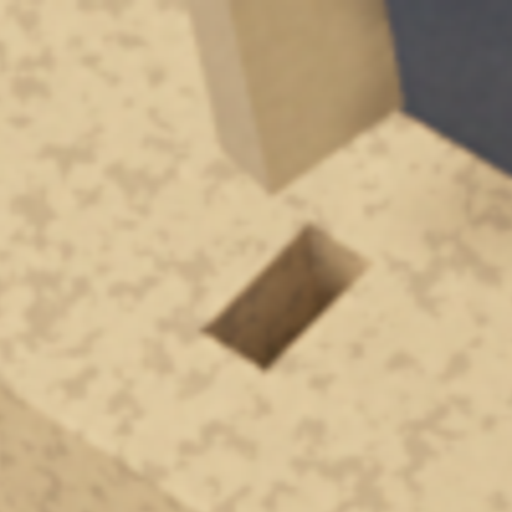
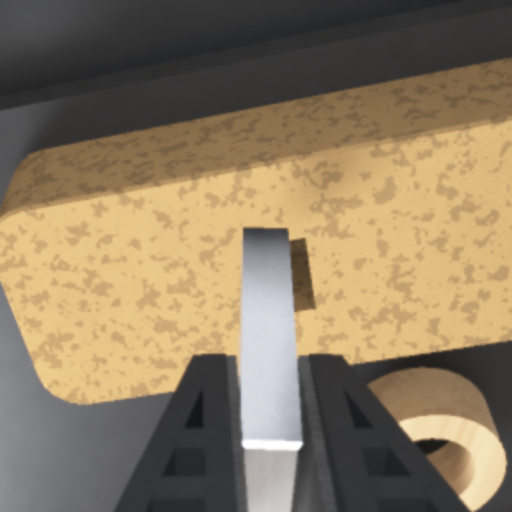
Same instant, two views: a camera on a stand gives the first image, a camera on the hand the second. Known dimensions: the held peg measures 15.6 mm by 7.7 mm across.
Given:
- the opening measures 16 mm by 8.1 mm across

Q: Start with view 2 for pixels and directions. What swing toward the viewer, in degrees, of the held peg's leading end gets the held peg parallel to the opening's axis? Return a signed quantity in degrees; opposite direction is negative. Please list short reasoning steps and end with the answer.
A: If it were straight, the held peg would be seen about 31° from end-on
It's seen about 33° from end-on
Its rear end leans 33 - 31 = 2° away from the viewer, so its leading end points toward the viewer
Answer: -2
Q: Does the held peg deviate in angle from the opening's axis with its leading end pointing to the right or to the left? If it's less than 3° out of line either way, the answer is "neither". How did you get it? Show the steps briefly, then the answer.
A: Leading end at (263, 264)
50 mm back along its center line: (267, 470)
If it were straight, that would be at (279, 461)
The difference has a component of 13.0 px to the left
At about 7.6 px/mm, that's 13.0 / 7.6 = 1.7 mm
Its rear end leans asin(1.7 / 50) = 2° that way, so its leading end points to the right
Answer: neither
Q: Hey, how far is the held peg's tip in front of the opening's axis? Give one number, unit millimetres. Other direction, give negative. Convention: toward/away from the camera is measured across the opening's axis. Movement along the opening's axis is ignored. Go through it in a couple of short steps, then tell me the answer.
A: View 2: leading end at (263, 264), opening at (289, 277)
View 1: leading end at (312, 132), opening at (287, 297)
Let g be the gap along the axis, d the offset away from view 2's camera, and s the offset to the right in view 2
s ≈ -4.6 mm
In view 2 it looks -2.8 mm out along the axis: 0.53 g + 0.85 d + 0.02 s = -2.8
In view 1 it looks 14.4 mm out along the axis: 0.63 g - 0.5 d - 0.59 s = 14.4
Solving: g = 10.7 mm, d = -9.9 mm
Answer: 9.9
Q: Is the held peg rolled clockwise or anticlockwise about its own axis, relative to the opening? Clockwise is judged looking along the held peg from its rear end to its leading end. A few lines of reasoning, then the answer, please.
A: Across its leading end, its midline runs from (244, 264) to (281, 265)
Matched to the opening, that would run from (244, 267) to (281, 262)
So it's rolled about 12° clockwise
Answer: Clockwise
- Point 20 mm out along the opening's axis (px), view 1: (265, 155)
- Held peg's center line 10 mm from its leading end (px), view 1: (297, 58)
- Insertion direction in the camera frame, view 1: [0.01, 0.46, 0.89]
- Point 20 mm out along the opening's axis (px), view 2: (297, 338)
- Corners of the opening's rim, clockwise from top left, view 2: (262, 244), (305, 237), (316, 308), (274, 315)
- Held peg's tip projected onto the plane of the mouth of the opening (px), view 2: (260, 234)
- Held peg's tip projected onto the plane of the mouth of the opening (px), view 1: (323, 208)
